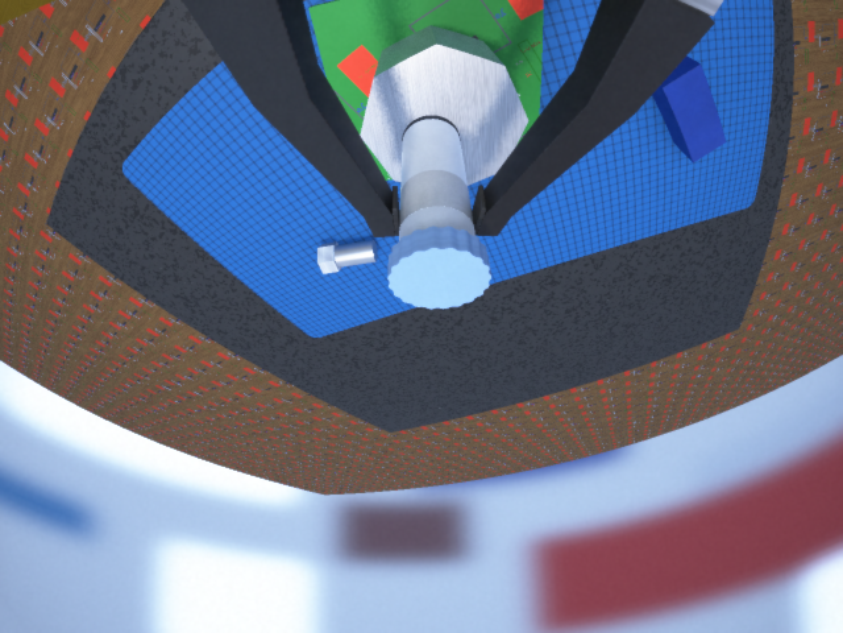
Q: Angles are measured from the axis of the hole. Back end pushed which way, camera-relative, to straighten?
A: Toward the camera.
